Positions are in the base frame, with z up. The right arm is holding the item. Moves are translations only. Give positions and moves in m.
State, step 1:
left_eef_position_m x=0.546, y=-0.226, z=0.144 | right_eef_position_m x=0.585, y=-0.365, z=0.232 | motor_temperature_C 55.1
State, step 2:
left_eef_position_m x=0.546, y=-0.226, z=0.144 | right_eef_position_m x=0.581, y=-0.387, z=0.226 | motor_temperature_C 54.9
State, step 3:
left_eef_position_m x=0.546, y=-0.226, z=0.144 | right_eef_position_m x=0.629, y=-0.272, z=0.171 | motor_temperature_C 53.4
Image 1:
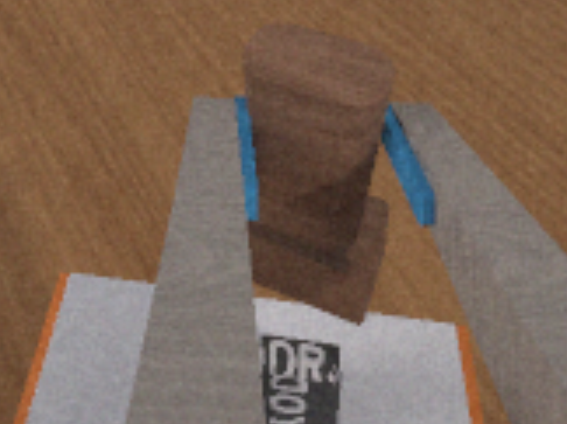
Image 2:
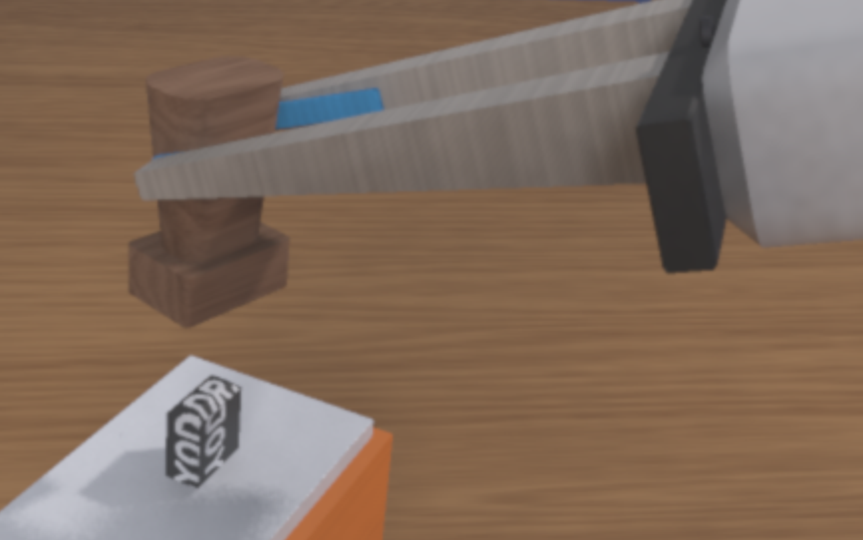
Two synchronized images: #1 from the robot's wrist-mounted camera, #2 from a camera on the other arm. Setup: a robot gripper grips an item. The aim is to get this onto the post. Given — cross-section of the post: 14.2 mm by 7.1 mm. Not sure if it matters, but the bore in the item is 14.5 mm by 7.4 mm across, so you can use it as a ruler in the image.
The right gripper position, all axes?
x=0.629, y=-0.272, z=0.171
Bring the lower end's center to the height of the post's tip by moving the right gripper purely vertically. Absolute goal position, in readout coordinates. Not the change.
x=0.629, y=-0.272, z=0.150
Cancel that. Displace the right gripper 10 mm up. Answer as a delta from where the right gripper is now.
x=0.000, y=0.000, z=0.010
